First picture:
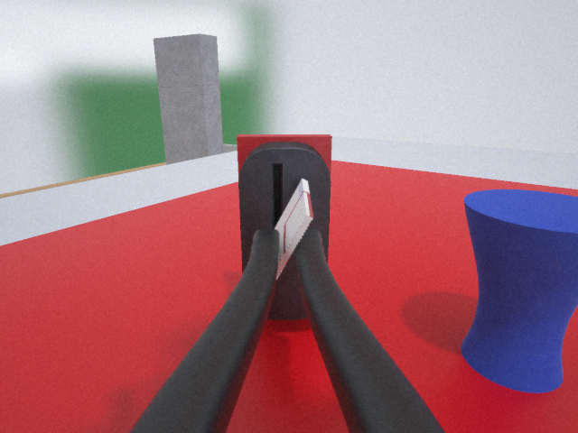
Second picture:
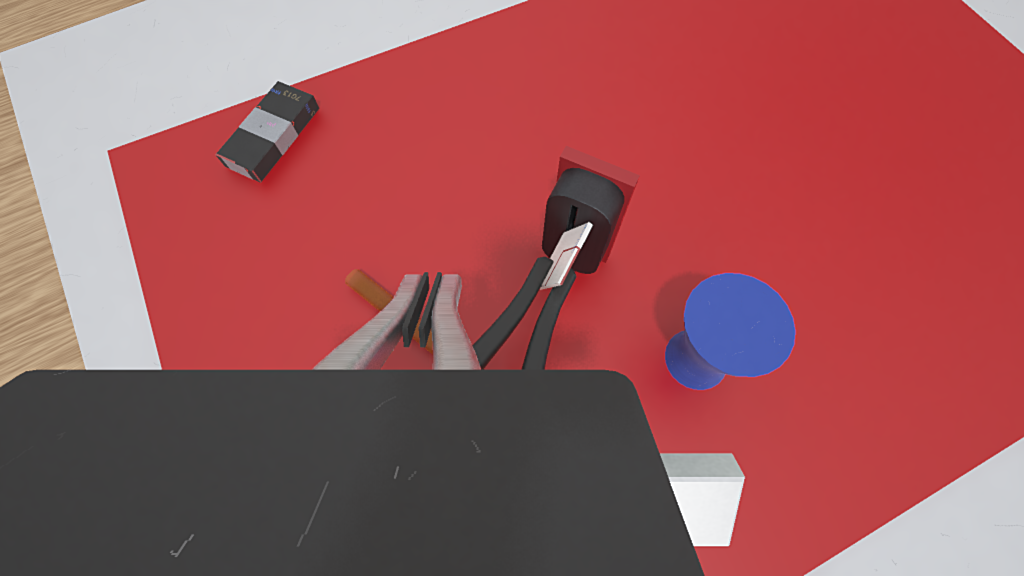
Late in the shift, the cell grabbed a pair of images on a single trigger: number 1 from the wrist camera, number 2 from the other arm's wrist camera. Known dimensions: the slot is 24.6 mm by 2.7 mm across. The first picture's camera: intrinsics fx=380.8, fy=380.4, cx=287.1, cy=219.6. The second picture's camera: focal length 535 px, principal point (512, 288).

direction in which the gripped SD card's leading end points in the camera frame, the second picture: [0.46, -0.85, 0.28]

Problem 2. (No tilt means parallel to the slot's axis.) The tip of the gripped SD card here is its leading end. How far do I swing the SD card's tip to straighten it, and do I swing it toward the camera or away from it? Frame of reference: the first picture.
4°, away from the camera

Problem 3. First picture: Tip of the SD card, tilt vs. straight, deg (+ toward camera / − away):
4°
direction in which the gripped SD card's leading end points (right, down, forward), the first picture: [0.00, -0.39, 0.92]
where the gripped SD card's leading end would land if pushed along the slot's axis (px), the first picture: (288, 208)
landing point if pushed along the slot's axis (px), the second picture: (578, 227)

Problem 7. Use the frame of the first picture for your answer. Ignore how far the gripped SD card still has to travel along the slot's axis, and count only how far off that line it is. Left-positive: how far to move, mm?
3.9 mm

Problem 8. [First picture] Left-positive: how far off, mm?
-3.9 mm
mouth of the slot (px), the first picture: (277, 200)

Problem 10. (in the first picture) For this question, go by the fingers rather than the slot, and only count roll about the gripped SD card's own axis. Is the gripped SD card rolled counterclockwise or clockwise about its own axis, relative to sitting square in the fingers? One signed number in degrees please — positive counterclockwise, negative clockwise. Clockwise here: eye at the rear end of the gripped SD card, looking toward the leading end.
-27

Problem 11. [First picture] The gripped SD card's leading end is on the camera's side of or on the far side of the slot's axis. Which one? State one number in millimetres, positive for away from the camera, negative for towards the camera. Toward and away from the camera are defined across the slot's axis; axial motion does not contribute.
3.0

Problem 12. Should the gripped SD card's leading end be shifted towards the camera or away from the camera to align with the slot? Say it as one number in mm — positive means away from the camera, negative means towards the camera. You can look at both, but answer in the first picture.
-3.0

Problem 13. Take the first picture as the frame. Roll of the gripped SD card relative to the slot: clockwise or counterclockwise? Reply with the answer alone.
clockwise

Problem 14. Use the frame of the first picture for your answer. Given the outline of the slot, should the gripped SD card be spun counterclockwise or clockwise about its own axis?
counterclockwise
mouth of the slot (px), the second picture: (571, 220)
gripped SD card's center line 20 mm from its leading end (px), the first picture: (288, 233)
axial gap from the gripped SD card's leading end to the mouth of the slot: 0.9 mm
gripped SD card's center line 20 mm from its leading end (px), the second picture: (559, 264)
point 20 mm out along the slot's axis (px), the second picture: (553, 255)
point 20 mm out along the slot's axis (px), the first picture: (276, 218)
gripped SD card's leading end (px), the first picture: (288, 208)
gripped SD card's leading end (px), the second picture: (577, 228)
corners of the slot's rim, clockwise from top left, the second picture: (571, 205), (577, 207), (571, 234), (566, 232)

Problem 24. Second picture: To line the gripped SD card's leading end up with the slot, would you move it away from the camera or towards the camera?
towards
